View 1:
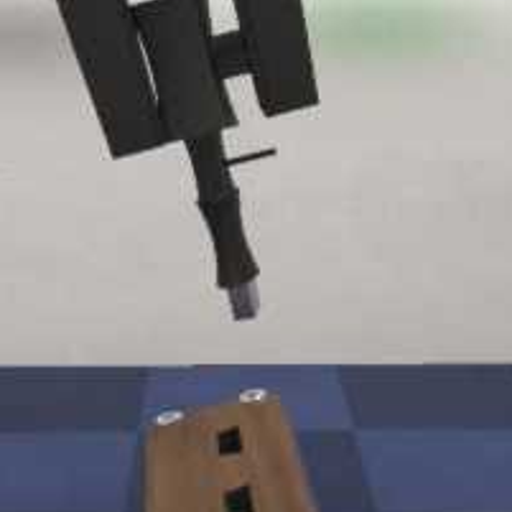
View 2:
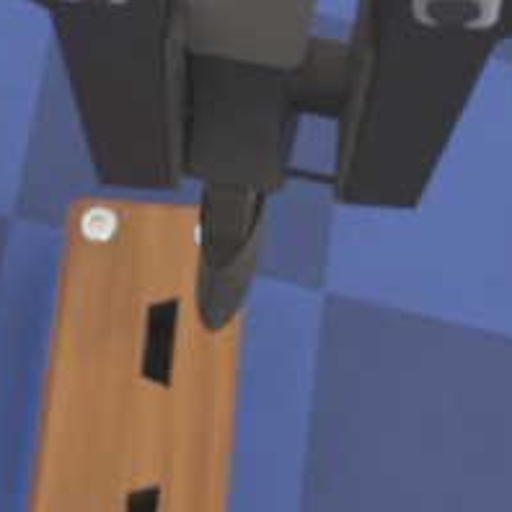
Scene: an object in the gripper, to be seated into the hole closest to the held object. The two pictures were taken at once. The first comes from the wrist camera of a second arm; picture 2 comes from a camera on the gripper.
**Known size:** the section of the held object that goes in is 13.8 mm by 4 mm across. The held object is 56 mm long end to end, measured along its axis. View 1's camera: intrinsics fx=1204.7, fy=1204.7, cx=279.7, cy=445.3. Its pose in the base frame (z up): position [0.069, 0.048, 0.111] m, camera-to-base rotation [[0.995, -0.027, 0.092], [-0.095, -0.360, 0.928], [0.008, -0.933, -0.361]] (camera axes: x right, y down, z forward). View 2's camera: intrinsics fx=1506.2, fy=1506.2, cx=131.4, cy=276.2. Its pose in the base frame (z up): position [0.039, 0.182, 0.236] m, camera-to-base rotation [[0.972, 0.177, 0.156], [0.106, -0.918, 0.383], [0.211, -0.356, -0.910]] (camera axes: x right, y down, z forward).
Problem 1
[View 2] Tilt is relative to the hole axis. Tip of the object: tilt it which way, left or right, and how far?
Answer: 2° to the right
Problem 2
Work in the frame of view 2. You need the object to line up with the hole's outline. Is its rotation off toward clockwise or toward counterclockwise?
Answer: It's off toward clockwise.
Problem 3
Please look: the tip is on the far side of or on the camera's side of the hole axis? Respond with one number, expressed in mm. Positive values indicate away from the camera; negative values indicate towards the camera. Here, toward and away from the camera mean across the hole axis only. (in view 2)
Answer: 1.2
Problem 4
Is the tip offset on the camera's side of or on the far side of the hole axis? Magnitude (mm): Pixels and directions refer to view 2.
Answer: 1.2 mm to the far side
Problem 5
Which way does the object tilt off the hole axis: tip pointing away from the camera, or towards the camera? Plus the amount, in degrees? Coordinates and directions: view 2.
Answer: 7 deg towards
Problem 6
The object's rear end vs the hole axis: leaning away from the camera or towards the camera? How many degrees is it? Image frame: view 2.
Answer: 7 deg away
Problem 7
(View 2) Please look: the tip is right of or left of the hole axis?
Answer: right
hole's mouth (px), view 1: (229, 441)
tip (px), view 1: (248, 314)
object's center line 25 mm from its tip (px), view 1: (213, 178)
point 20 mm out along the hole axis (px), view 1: (200, 342)
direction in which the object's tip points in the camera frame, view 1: [0.24, 0.94, 0.25]
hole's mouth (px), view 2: (159, 341)
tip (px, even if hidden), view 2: (228, 274)
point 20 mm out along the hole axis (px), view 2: (156, 290)
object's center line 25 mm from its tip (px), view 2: (237, 171)
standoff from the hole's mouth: 22.3 mm
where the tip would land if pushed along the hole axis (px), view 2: (225, 333)
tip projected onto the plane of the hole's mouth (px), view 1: (277, 423)
